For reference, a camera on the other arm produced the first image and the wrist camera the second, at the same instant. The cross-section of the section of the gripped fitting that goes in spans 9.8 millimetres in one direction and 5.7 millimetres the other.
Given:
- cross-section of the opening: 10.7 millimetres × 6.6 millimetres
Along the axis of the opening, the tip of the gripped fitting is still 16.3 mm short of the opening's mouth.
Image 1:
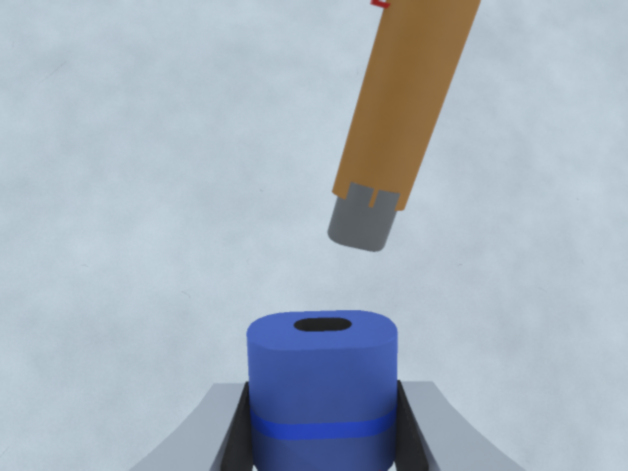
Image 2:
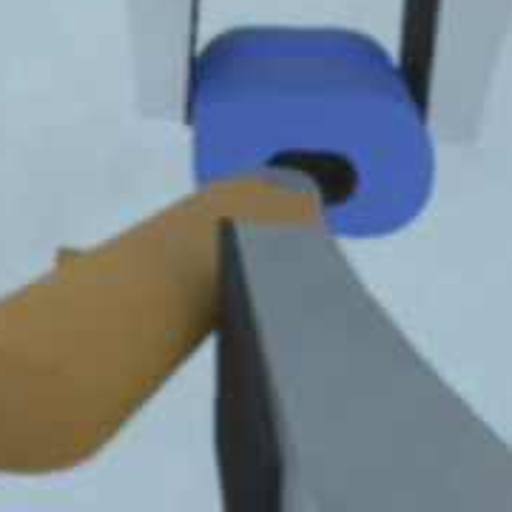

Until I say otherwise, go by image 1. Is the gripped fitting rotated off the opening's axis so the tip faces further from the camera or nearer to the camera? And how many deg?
15° further
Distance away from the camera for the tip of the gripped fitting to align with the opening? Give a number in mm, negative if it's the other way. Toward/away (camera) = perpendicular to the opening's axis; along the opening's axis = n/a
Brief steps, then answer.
Image 1: tip at [355, 240], opening at [322, 324]
Image 2: tip at [272, 196], opening at [309, 177]
Let g be the gap along the axis, d the offset away from image 1's camera, and s the offset to the right in image 1
s ≈ 5.7 mm
In image 1 it looks 13.3 mm out along the axis: 0.93 g + 0.38 d - 0.01 s = 13.3
In image 2 it looks 1.1 mm out along the axis: 0.41 g + 0.87 d - 0.29 s = 1.1
Solving: g = 16.2 mm, d = -4.5 mm
Final answer: 4.5
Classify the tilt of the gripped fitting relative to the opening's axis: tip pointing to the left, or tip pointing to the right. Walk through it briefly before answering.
Tip at [355, 240]
30 mm back along its center line: [417, 48]
If it were straight, that would be at [354, 46]
The difference has a component of 57.1 px to the right
At about 7.04 px/mm, that's 57.1 / 7.04 = 8.1 mm
Its rear end leans asin(8.1 / 30) = 16° that way, so its tip points to the left
Final answer: Left
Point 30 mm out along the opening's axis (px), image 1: [320, 156]
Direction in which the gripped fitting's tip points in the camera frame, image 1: [-0.24, 0.87, 0.43]
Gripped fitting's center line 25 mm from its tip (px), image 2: [216, 238]
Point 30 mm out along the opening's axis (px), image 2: [341, 317]
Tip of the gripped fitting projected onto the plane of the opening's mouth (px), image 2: [262, 133]
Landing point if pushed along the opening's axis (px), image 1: [355, 334]
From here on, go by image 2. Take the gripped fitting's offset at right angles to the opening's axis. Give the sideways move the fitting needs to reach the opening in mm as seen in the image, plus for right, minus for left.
+4.2 mm
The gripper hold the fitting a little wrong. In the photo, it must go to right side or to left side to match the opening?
Right side
